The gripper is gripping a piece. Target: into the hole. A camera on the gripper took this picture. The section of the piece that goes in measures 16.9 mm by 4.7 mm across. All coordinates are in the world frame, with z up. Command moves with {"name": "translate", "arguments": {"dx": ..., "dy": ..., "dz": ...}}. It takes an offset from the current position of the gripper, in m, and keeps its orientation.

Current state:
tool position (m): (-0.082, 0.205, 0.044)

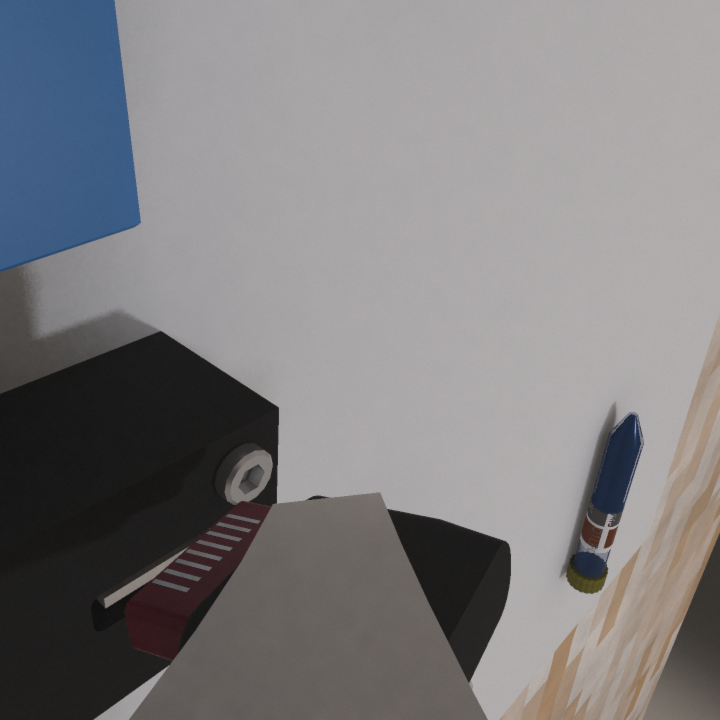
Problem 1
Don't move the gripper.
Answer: {"name": "translate", "arguments": {"dx": 0.000, "dy": 0.000, "dz": 0.000}}

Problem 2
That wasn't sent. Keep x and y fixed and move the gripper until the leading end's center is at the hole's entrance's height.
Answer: {"name": "translate", "arguments": {"dx": 0.000, "dy": 0.000, "dz": -0.009}}
